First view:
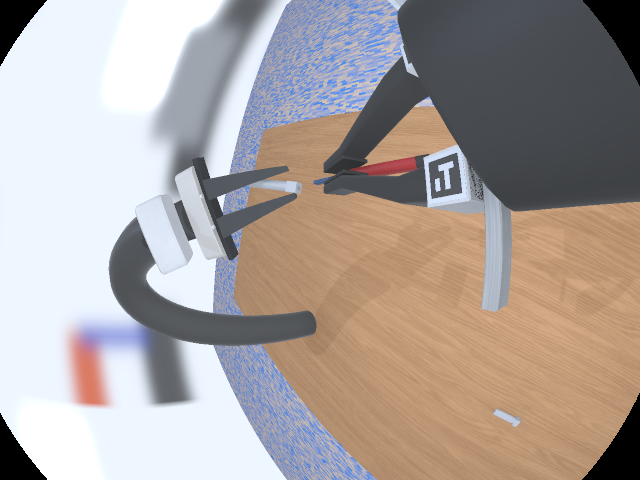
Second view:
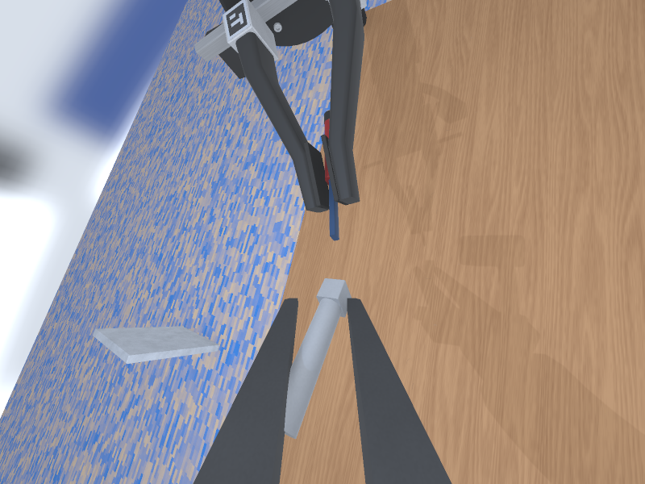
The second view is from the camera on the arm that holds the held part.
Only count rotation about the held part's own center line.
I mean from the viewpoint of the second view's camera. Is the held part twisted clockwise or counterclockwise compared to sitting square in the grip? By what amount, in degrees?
Counterclockwise, 19 deg
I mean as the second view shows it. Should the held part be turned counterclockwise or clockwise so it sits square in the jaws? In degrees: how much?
Clockwise, 19 deg
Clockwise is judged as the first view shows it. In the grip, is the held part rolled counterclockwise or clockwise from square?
Clockwise
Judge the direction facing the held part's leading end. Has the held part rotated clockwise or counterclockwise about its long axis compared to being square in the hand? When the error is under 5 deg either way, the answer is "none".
Clockwise
